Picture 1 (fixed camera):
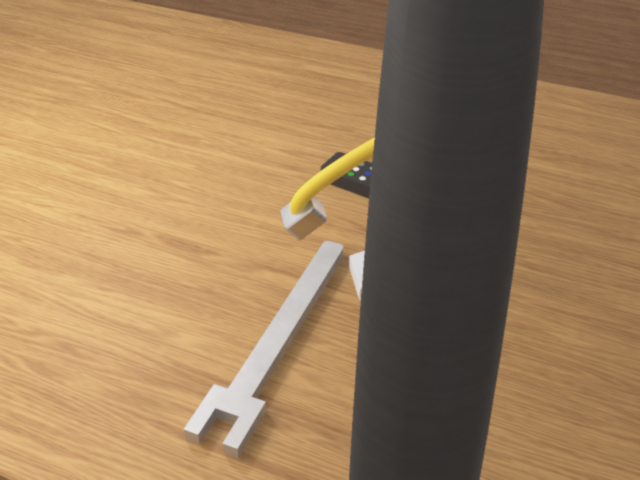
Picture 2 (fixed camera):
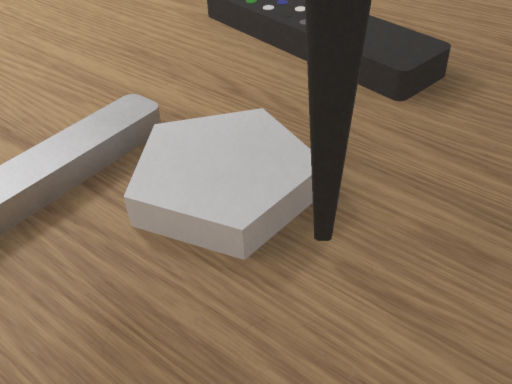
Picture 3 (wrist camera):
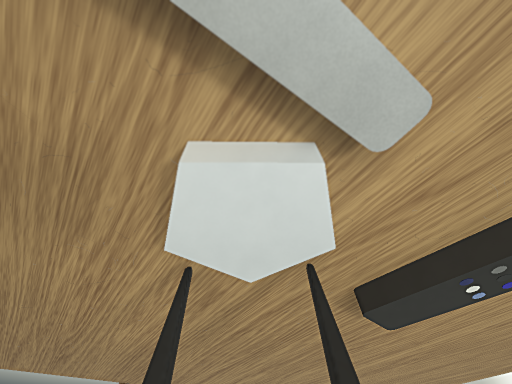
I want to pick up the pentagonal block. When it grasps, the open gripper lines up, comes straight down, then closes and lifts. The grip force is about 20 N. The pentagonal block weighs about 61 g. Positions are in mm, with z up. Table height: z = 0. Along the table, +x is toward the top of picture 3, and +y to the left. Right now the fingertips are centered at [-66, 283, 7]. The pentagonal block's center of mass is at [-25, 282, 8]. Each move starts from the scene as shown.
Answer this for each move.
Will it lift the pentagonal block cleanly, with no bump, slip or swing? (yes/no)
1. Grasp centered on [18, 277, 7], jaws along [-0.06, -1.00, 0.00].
no
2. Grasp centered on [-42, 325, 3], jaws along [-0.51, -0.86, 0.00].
no
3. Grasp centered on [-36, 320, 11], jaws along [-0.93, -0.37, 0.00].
no
